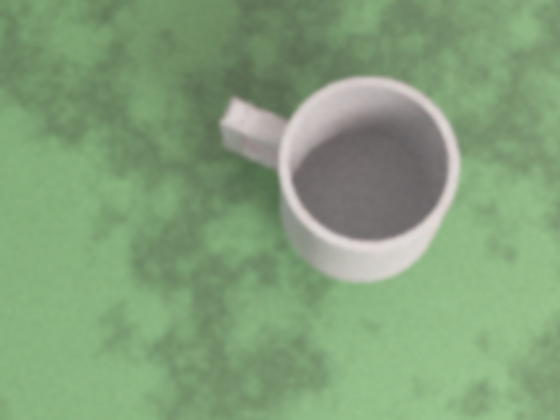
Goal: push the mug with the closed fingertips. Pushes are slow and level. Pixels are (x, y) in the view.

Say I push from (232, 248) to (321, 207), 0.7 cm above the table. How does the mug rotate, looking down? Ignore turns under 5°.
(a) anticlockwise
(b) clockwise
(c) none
c
